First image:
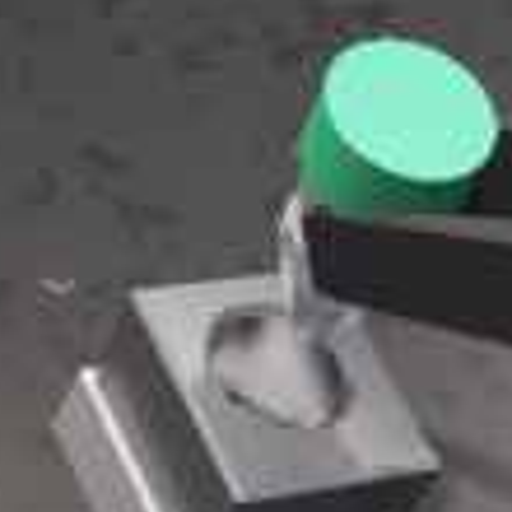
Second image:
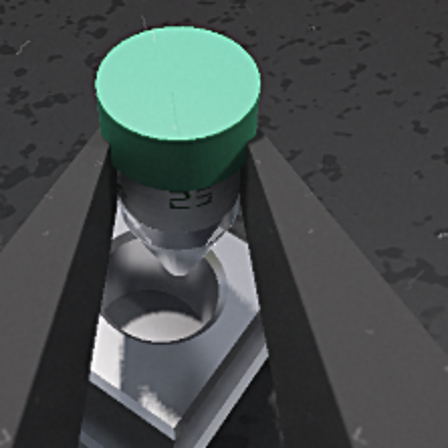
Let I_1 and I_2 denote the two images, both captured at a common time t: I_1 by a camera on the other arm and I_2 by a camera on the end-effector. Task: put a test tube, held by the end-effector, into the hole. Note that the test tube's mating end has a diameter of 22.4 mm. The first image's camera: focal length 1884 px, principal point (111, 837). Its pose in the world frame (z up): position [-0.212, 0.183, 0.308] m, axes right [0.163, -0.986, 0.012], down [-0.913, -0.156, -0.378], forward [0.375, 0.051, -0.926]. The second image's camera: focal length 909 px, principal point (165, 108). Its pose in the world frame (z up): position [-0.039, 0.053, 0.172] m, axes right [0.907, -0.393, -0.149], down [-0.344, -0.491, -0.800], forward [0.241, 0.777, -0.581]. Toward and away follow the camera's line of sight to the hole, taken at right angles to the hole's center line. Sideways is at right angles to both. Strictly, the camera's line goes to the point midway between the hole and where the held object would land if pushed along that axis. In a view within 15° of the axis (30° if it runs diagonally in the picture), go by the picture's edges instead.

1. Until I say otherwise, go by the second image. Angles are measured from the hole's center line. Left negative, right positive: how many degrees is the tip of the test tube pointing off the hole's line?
6°
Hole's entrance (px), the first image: (281, 365)
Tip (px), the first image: (305, 327)
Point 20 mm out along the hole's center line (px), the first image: (324, 284)
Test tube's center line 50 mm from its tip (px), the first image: (407, 116)
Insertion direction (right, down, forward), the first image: [-0.28, 0.46, 0.84]
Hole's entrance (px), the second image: (159, 282)
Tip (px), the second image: (179, 264)
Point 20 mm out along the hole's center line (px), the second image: (168, 224)
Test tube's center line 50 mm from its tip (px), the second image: (177, 86)
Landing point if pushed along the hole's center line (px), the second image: (176, 283)
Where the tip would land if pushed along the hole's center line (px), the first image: (291, 354)
